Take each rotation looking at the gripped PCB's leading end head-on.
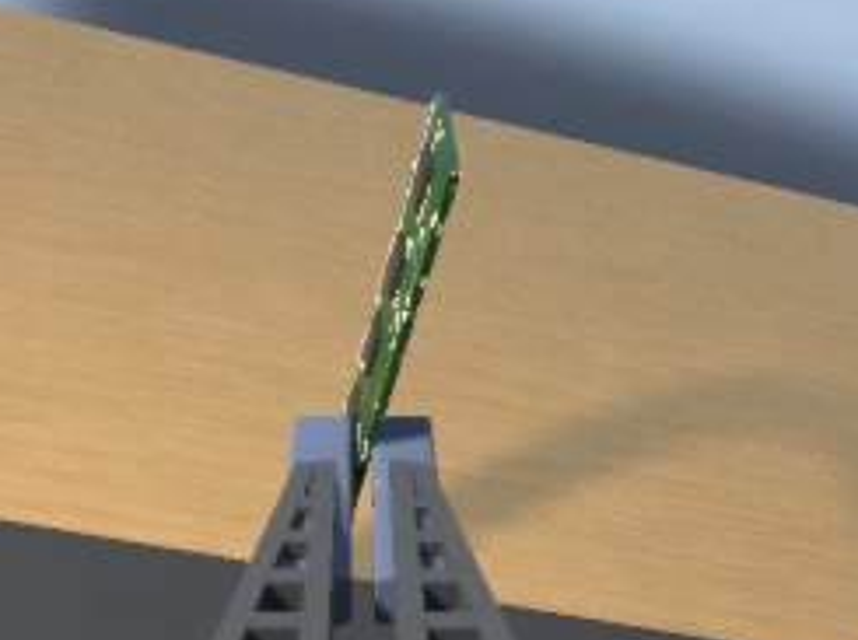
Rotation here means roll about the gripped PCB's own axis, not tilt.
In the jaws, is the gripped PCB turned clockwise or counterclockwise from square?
counterclockwise
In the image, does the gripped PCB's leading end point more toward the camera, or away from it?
away
